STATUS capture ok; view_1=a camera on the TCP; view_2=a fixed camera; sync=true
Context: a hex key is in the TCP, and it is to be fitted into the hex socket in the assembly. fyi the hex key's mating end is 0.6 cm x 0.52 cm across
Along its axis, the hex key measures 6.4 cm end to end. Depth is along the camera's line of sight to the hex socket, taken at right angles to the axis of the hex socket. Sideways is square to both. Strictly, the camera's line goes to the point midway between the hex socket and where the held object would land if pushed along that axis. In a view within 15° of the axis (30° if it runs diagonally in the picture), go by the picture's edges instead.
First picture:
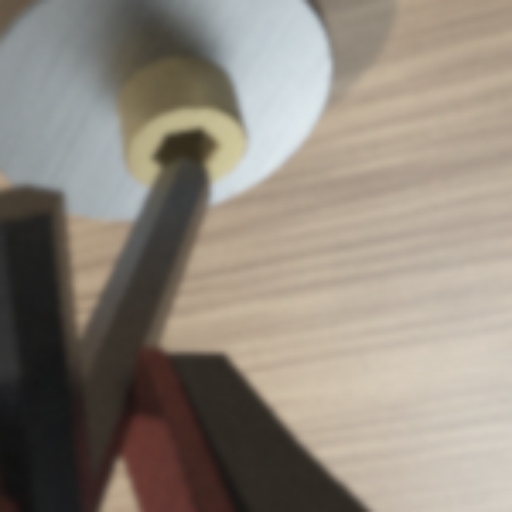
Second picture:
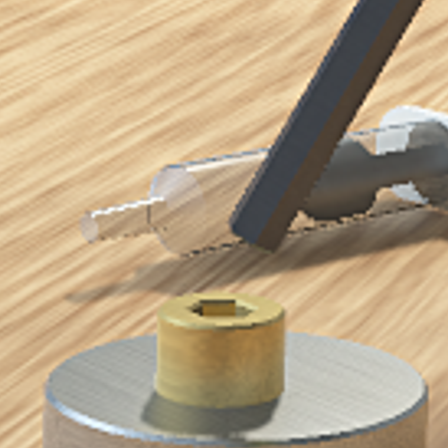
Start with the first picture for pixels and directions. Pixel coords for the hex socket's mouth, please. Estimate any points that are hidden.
[185, 151]

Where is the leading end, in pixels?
[185, 183]

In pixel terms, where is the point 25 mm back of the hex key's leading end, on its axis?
[144, 282]

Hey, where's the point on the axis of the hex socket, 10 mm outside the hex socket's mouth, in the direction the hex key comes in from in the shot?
[199, 217]

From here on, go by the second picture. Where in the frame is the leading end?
[249, 240]

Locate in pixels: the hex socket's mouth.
[222, 308]

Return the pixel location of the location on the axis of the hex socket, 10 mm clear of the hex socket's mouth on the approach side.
[224, 210]

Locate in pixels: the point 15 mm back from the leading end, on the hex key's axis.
[325, 111]

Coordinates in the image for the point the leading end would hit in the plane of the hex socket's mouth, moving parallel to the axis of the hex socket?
[247, 309]

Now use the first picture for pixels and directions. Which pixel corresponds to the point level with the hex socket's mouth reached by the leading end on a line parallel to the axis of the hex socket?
[175, 137]

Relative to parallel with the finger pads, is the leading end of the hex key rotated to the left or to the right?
Right

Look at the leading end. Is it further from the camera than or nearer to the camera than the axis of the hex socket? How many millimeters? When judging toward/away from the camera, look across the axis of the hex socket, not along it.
2 mm nearer

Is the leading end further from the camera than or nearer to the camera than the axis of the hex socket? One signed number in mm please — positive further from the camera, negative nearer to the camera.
-2

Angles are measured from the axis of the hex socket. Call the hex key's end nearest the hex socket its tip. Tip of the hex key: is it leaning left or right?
Right.

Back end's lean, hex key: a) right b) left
b

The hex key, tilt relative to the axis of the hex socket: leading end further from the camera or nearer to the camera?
Further

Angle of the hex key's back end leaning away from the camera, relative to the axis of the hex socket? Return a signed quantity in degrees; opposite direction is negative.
-26.9
